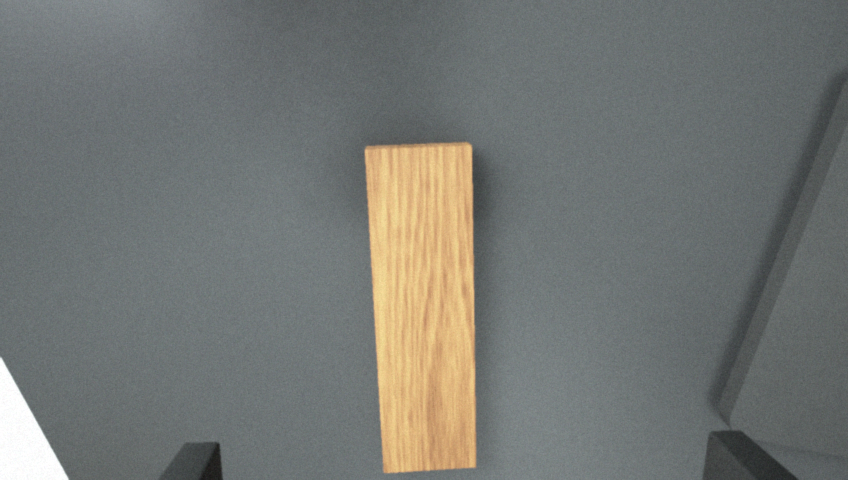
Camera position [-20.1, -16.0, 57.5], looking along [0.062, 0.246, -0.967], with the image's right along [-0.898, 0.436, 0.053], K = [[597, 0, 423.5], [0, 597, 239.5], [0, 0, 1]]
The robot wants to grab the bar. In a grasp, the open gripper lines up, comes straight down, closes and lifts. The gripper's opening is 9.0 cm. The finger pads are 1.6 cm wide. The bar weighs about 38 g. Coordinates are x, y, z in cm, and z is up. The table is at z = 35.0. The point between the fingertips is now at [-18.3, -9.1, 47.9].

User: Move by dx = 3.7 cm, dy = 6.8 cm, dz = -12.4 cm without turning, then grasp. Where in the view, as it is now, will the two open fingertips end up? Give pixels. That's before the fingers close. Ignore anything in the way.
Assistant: [310, 451] and [524, 446]

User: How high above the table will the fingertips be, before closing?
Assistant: 0.5 cm

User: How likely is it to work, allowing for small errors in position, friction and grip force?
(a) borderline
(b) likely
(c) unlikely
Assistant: b

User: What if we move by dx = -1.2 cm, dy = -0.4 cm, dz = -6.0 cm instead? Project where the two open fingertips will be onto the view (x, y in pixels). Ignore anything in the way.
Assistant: [312, 314] and [631, 310]

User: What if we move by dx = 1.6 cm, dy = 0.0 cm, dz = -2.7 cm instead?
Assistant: [194, 434] and [583, 425]
